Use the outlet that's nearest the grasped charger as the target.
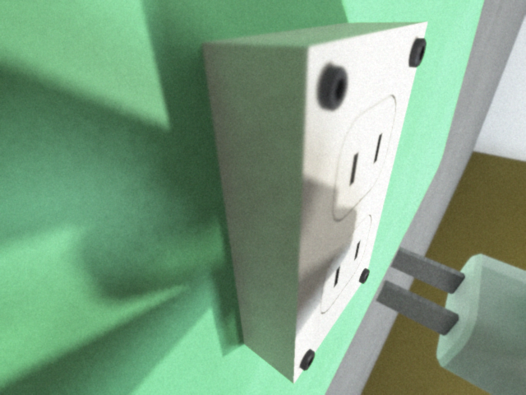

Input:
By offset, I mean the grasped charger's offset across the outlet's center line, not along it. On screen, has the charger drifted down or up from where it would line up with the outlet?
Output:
Up
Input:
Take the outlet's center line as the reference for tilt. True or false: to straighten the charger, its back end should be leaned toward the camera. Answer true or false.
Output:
true
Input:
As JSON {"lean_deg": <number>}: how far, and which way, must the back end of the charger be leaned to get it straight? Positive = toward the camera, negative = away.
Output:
{"lean_deg": 7.5}
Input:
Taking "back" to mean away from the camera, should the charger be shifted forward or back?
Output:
back
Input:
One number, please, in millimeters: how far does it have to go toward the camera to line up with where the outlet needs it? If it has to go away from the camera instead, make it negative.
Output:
-6.2 mm
